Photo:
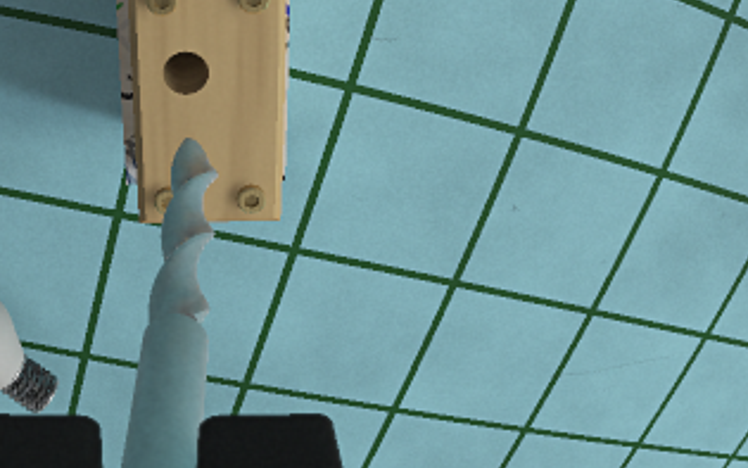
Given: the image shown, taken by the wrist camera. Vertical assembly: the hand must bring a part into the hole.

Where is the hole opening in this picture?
(185,73)

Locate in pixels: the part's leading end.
(196,157)

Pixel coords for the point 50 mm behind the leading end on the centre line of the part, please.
(172,364)

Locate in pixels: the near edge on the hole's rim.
(184,51)

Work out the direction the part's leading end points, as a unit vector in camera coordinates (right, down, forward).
[0.09, -0.49, 0.87]

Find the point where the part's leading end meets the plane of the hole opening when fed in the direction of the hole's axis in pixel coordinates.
(193,105)

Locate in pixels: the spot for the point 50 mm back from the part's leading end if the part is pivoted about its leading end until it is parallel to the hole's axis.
(209,375)

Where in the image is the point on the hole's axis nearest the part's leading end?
(188,120)

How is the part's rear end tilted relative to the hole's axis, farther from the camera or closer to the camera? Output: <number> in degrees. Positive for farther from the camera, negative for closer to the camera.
-1.8

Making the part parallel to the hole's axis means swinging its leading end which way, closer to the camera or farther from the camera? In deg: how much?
Closer, 1.8°

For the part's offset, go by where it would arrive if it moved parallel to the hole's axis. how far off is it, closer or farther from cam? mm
farther, 5.9 mm

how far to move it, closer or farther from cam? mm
closer, 5.9 mm
